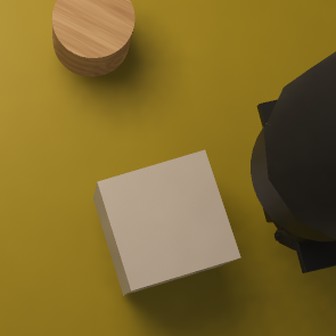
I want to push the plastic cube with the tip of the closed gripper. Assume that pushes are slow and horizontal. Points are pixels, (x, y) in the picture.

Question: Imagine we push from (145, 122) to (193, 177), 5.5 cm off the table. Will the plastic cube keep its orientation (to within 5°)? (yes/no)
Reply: no
